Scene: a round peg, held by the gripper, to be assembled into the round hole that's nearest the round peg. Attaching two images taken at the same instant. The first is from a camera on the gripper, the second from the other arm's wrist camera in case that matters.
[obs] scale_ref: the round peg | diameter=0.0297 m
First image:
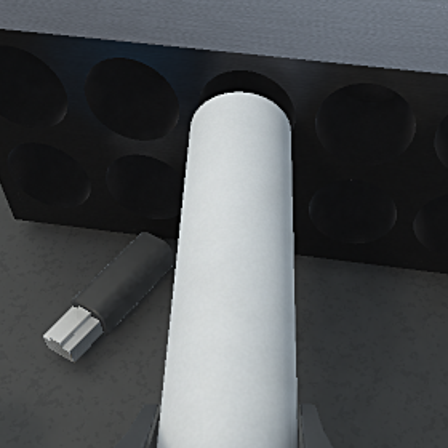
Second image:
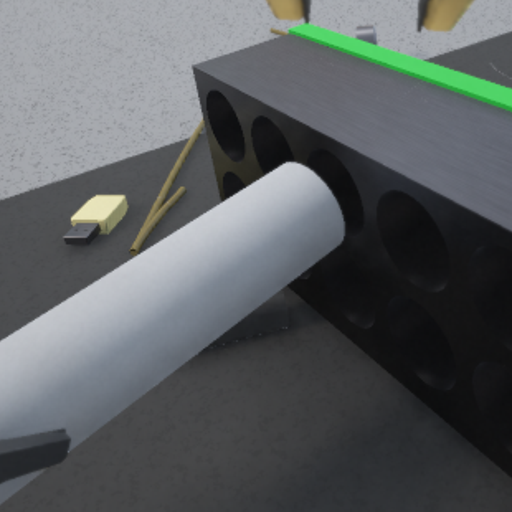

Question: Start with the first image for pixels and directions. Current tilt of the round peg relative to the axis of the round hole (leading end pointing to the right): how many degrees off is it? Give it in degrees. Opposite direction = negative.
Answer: -10
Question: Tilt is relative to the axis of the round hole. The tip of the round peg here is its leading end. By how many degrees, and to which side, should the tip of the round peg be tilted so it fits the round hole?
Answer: 10° to the right
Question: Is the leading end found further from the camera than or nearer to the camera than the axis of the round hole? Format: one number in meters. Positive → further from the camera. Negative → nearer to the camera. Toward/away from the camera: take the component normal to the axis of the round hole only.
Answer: 0.0001
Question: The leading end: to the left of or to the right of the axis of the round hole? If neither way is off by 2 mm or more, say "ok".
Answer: ok
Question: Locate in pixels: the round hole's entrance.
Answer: [246, 113]
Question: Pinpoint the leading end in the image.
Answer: [240, 133]
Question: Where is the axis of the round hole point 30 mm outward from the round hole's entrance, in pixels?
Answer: [226, 179]
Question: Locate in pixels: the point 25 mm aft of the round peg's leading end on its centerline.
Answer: [238, 195]
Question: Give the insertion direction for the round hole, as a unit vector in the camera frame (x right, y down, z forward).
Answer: [0.15, -0.77, 0.61]
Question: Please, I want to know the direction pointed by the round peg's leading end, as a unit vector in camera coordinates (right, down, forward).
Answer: [0.00, -0.82, 0.58]
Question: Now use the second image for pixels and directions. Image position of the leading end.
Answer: [309, 205]
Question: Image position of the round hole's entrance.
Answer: [334, 193]
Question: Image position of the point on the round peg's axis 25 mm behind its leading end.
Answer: [245, 249]
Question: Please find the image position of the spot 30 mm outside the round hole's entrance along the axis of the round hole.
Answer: [250, 233]
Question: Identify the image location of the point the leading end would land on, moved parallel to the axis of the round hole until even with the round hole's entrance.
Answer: [334, 193]
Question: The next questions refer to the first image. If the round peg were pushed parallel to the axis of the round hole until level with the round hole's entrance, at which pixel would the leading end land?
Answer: [246, 114]
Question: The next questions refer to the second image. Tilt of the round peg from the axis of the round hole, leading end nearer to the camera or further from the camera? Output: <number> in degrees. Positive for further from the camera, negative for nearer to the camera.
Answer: 6
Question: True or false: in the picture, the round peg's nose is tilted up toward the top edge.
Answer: True
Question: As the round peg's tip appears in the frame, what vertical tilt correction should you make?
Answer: Tip tilted down
